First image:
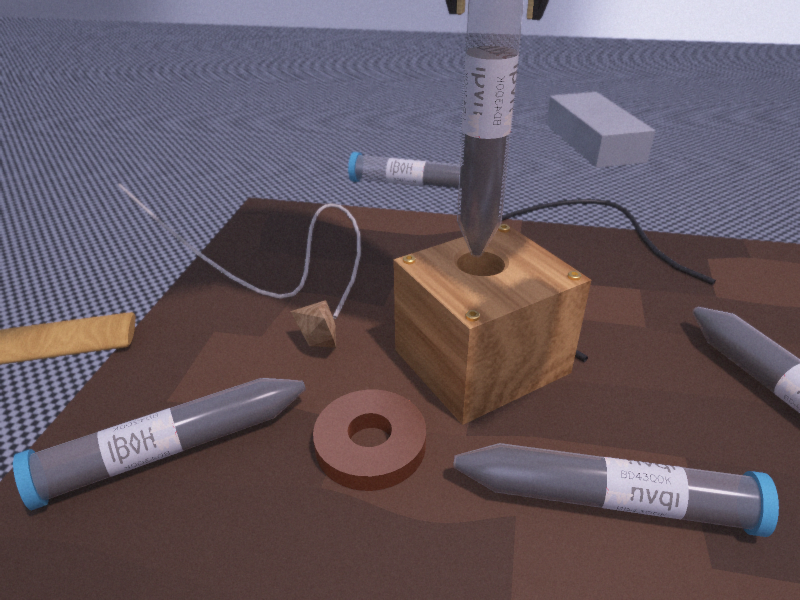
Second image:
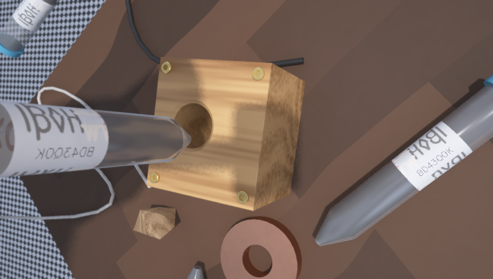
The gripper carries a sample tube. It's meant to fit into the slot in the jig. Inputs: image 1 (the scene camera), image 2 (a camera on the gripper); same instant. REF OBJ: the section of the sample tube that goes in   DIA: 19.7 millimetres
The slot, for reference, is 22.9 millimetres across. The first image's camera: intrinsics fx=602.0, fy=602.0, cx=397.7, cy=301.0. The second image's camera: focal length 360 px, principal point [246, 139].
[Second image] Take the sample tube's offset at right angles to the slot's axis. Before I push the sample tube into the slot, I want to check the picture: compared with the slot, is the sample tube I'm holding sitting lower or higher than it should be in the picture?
lower
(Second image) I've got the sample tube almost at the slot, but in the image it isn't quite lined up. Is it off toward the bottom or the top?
bottom
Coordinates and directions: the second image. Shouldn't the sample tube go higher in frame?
Yes
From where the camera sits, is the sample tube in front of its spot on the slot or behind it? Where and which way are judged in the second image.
in front
